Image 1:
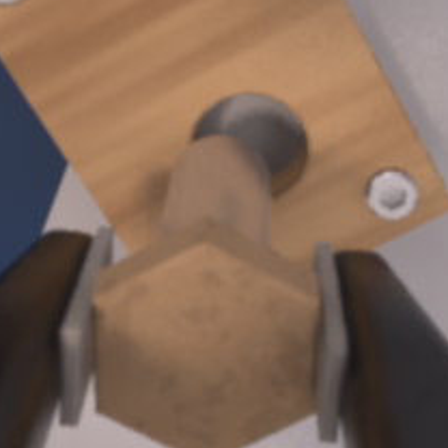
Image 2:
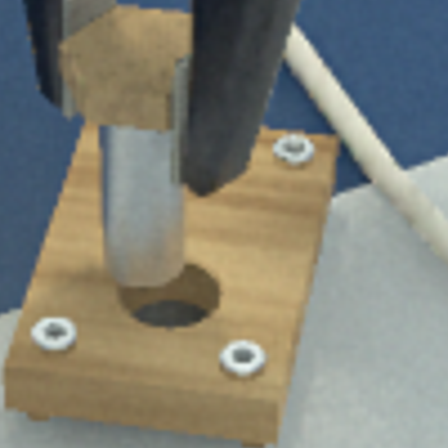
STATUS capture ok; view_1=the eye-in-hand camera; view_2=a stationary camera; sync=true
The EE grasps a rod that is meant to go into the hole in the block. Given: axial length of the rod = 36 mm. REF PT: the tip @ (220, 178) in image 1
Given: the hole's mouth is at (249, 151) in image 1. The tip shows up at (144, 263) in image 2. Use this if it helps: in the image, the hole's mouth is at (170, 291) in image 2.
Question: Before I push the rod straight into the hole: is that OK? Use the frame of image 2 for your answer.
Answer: Not yet. Move the rod 3.4 mm right. Then push it straight in.
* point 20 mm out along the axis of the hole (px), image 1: (247, 226)
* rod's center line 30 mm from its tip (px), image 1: (208, 323)
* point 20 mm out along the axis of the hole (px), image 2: (171, 173)
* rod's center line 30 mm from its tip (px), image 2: (141, 85)
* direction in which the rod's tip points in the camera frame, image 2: [-0.01, 0.84, 0.54]
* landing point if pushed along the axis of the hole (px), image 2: (144, 287)
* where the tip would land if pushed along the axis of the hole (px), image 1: (222, 165)
